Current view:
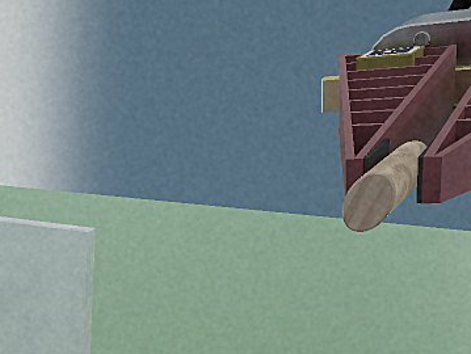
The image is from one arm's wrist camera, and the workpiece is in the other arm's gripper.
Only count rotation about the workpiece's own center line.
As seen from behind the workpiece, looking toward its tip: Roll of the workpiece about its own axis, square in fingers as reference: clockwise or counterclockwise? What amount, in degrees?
Counterclockwise, 27°

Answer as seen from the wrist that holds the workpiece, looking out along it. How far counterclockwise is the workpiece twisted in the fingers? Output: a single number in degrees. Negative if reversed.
27
